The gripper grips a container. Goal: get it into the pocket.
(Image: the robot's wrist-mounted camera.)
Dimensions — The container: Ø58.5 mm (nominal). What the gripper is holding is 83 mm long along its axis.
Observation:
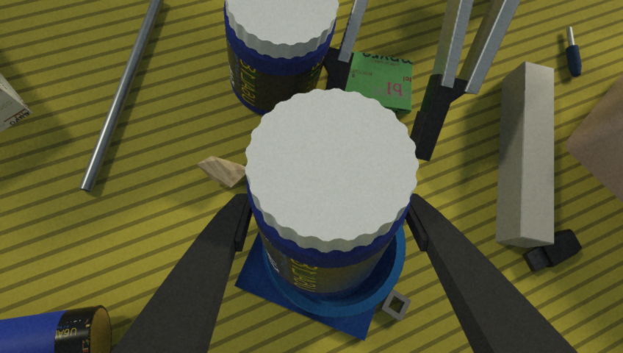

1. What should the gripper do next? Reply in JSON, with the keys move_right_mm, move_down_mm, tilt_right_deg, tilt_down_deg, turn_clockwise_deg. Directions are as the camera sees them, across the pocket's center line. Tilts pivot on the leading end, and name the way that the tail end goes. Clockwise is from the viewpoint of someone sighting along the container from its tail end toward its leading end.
{"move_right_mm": 9.1, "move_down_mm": 1.0, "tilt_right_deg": 8, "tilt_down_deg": 11, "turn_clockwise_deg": 0}
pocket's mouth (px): (336, 241)
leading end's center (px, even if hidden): (323, 237)
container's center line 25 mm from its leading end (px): (324, 220)
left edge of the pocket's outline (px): (278, 240)
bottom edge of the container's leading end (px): (323, 292)
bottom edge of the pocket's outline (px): (337, 302)
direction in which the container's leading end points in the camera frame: [-0.01, 0.45, 0.90]

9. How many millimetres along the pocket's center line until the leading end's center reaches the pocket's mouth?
Hard to tell when looking along the axis: about 0 to 15 mm. A side view would help.
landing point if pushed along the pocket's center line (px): (319, 239)
